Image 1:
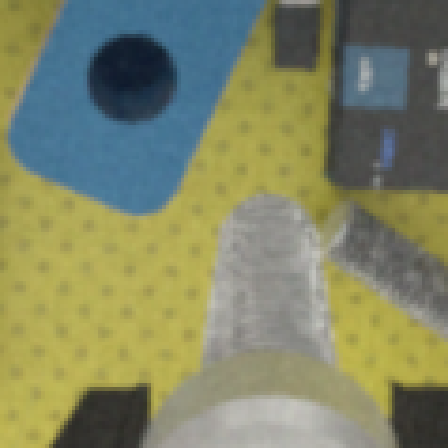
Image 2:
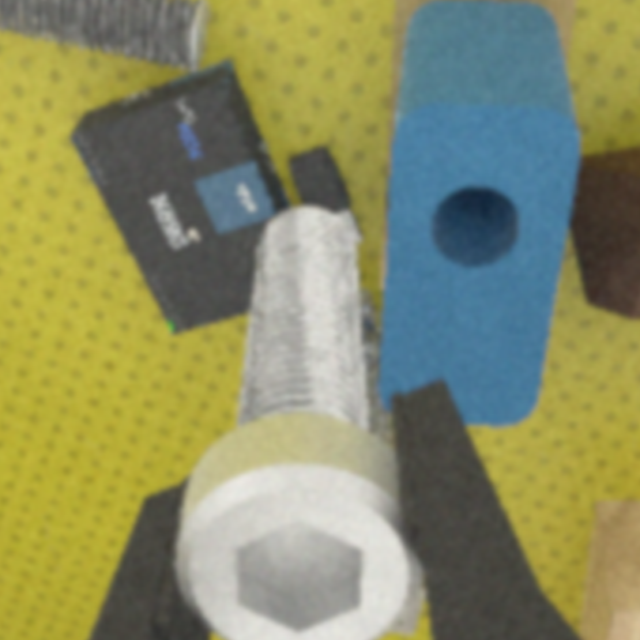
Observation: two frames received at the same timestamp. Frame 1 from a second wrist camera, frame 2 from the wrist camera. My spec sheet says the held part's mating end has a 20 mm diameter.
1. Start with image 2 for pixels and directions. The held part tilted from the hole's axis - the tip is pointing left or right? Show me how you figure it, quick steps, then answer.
Tip at x=306, y=251
50 mm back along its center line: x=304, y=366
If it were straight, that would be at x=275, y=393
The difference has a component of 27.9 px right
At about 5.96 px/mm, that's 27.9 / 5.96 = 4.7 mm
Its back end leans asin(4.7 / 50) = 5° that way, so its tip points left
Answer: Left
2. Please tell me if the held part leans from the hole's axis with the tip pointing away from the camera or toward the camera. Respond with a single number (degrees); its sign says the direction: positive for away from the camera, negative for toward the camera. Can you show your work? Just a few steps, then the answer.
If it were straight, the held part would be seen about 29° from end-on
It's seen about 22° from end-on
Its back end leans 29 - 22 = 7° toward the camera, so its tip points away from the camera
Answer: 7
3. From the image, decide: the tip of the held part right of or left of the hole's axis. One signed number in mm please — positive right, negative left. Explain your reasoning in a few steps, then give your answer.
Tip at x=306, y=251, hole at x=475, y=227
Gap along the axis ≈ 43.1 mm
Pushed straight in, it lands at x=326, y=163
Its miss has a component of 154.1 px left
Scale that way ≈ 4.27 px/mm
Offset = 154.1 / 4.27 = 36.1 mm
Answer: -36.1
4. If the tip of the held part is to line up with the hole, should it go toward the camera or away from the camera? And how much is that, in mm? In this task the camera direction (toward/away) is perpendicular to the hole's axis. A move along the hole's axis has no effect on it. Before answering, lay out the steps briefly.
Tip at x=306, y=251, hole at x=475, y=227
Gap along the axis ≈ 43.1 mm
Pushed straight in, it lands at x=326, y=163
Its miss has a component of 52.5 px toward the camera
Scale that way ≈ 3.99 px/mm
Offset = 52.5 / 3.99 = 13.2 mm
Answer: Away, 13.2 mm
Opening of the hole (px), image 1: x=132, y=79
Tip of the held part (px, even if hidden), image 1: x=268, y=240
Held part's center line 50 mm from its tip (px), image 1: x=269, y=337
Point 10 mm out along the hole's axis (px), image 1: x=133, y=83
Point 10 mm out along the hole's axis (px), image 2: x=475, y=247
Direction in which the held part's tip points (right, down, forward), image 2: [0.01, -0.56, 0.83]
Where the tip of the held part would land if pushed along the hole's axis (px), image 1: x=244, y=196
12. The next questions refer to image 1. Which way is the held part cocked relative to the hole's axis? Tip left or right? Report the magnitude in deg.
Right, 8°
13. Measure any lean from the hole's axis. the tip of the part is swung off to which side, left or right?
right
